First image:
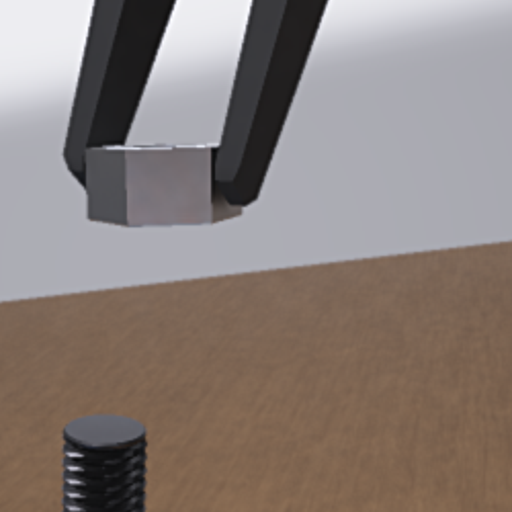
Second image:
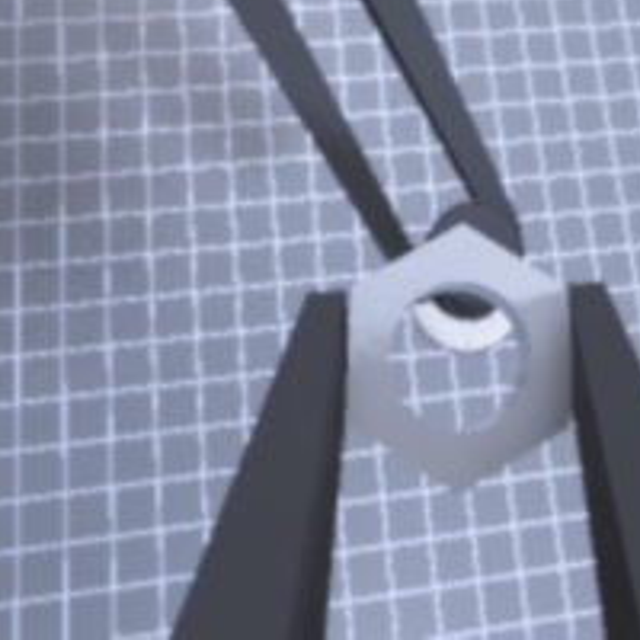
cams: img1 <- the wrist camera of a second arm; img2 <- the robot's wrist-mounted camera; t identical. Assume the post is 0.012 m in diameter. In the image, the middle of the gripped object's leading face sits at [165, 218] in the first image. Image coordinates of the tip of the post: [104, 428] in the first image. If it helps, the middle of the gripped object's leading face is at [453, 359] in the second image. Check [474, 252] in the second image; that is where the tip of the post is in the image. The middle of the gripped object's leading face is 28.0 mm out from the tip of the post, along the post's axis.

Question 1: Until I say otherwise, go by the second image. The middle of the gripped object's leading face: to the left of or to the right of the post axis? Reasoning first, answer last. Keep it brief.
Leading end at [453, 359], post at [474, 252]
Gap along the axis ≈ 28.0 mm
Pushed straight on, it lands at [451, 365]
Its miss has a component of 21.7 px to the left
Scale that way ≈ 8.77 px/mm
Offset = 21.7 / 8.77 = 2.5 mm
=> Left
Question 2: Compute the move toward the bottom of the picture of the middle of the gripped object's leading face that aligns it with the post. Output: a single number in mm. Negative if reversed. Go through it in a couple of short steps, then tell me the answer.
Leading end at [453, 359], post at [474, 252]
Gap along the axis ≈ 28.0 mm
Pushed straight on, it lands at [451, 365]
Its miss has a component of 113.8 px toward the bottom of the picture
Scale that way ≈ 9.19 px/mm
Offset = 113.8 / 9.19 = 12.4 mm
=> -12.4
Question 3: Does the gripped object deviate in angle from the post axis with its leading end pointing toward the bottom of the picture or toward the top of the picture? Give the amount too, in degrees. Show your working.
Leading end at [453, 359]
10 mm back along its center line: [460, 355]
If it were straight, that would be at [454, 356]
The difference has a component of 1.0 px toward the top of the picture
At about 12.24 px/mm, that's 1.0 / 12.24 = 0.1 mm
Its tail end leans asin(0.1 / 10) = 1° that way, so its leading end points toward the bottom of the picture
=> Down, 1°
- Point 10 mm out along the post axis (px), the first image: [105, 358]
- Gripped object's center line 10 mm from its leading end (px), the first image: [163, 147]
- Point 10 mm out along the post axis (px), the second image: [475, 242]
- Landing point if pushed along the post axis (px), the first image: [160, 405]
